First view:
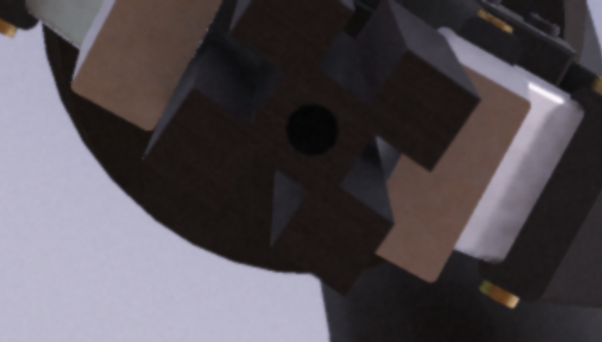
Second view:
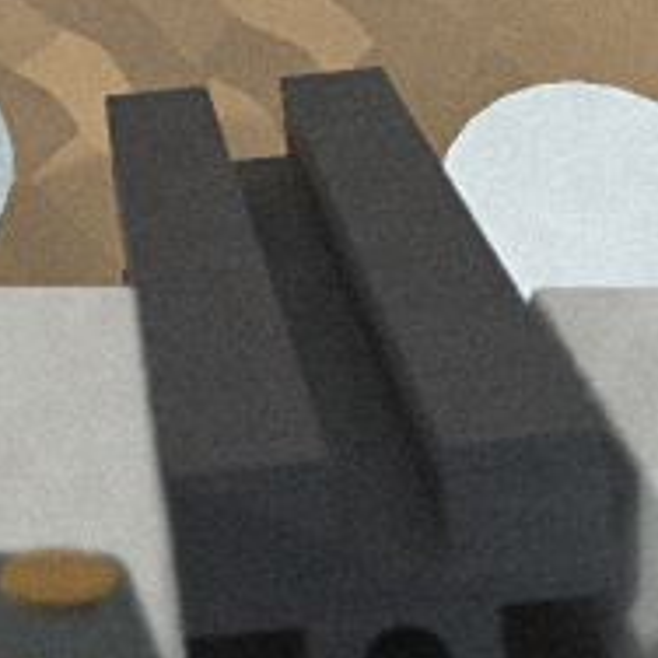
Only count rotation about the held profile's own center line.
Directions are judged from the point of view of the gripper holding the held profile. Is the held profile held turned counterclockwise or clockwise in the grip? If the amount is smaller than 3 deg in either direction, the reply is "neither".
Counterclockwise

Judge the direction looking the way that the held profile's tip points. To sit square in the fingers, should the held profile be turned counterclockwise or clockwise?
Clockwise
